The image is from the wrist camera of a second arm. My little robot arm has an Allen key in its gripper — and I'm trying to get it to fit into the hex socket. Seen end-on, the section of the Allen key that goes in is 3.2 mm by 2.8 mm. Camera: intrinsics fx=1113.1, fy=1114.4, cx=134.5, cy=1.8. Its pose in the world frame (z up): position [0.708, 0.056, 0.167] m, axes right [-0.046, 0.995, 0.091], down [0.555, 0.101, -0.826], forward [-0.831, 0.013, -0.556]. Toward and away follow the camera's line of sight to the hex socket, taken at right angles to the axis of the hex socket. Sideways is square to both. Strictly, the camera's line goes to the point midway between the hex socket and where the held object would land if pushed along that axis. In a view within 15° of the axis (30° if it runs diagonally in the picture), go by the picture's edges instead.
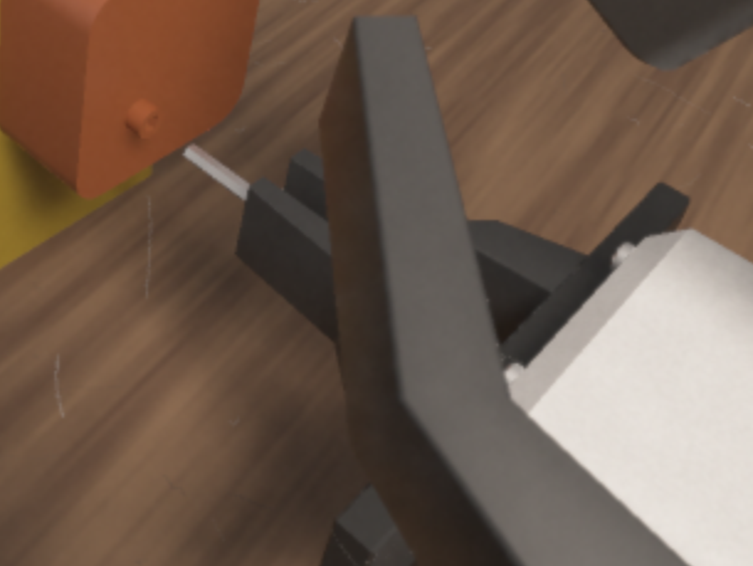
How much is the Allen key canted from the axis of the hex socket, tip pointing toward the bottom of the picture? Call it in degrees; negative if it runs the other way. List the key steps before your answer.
Tip at (189, 150)
10 mm back along its center line: (229, 180)
If it were straight, that would be at (229, 180)
The difference has a component of 0.3 px toward the bottom of the picture
At about 5.59 px/mm, that's 0.3 / 5.59 = 0.1 mm
Its rear end leans asin(0.1 / 10) = 1° that way, so its tip points toward the top of the picture
Answer: -1

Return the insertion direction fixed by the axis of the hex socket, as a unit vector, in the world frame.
[-0.68, -0.73, 0.00]

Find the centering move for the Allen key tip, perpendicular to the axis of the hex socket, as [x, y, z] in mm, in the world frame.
[0.0, 0.0, -0.1]

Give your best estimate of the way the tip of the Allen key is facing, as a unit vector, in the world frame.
[-0.68, -0.73, 0.01]

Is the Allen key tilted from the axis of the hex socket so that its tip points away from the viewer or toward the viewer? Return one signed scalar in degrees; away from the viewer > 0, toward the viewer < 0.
0

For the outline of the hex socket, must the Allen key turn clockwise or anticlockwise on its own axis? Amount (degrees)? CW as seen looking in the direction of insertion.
Can't tell exactly from this view: probably between 56 deg clockwise and 9 deg anticlockwise. A closer look or another angle would help.
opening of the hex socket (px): (151, 124)
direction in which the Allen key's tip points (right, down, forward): [-0.70, -0.46, 0.55]
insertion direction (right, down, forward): [-0.70, -0.45, 0.56]
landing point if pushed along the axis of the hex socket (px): (151, 123)
